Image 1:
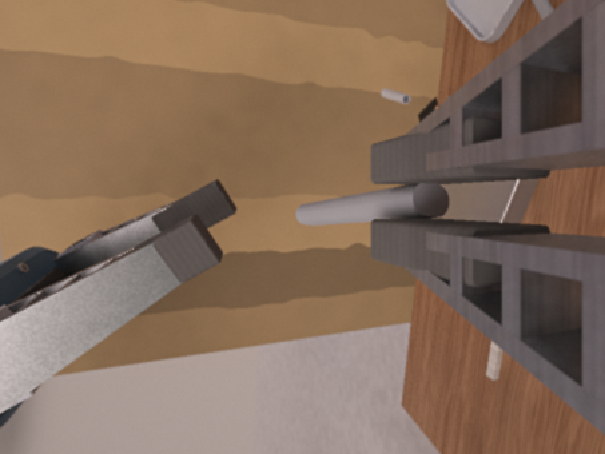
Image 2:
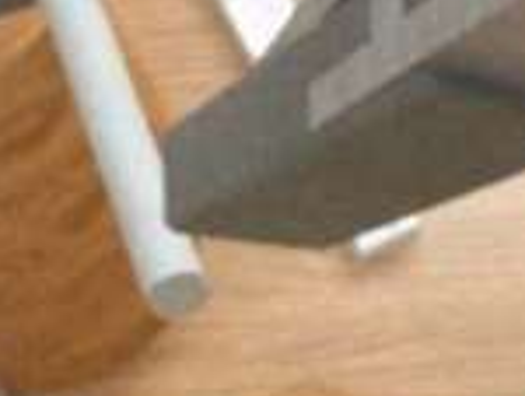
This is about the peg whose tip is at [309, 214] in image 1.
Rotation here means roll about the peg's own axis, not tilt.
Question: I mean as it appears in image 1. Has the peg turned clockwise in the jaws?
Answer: yes
